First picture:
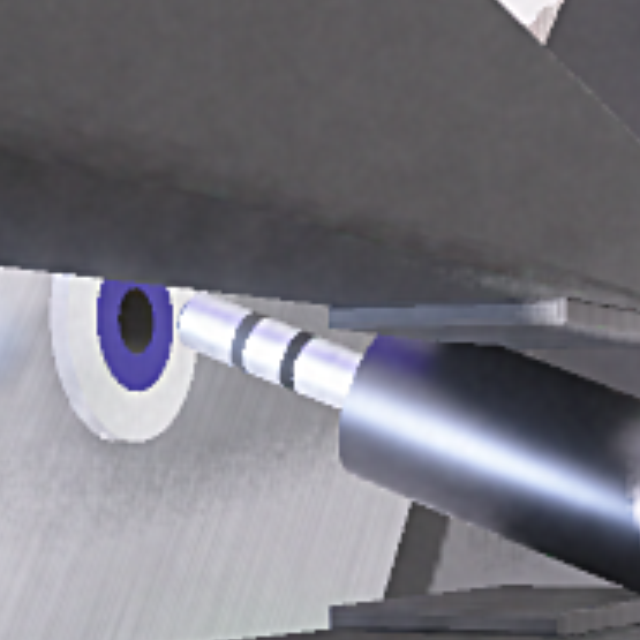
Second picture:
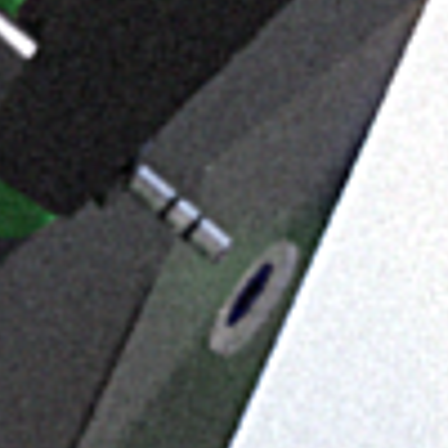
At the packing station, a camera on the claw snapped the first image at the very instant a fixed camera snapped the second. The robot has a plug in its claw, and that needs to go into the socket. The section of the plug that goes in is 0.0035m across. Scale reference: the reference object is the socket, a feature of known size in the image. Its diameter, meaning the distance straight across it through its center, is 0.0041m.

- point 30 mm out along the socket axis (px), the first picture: [586, 308]
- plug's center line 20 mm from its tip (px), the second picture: [91, 141]
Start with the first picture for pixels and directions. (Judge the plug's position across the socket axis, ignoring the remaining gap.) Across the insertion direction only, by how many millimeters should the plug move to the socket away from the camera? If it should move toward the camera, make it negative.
+2.3 mm
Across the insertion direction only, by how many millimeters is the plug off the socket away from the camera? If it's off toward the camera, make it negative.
-2.3 mm
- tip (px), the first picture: [188, 317]
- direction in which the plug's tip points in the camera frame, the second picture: [0.76, 0.65, -0.07]
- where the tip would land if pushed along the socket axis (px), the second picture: [261, 280]
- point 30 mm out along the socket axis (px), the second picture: [35, 149]
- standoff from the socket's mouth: 5.2 mm
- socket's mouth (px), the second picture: [249, 295]
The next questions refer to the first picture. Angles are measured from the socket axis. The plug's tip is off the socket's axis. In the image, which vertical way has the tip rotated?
Up
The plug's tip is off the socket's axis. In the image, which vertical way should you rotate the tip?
Down
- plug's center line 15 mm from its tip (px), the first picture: [400, 400]
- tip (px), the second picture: [225, 255]
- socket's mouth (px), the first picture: [135, 320]
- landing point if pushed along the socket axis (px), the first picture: [115, 319]
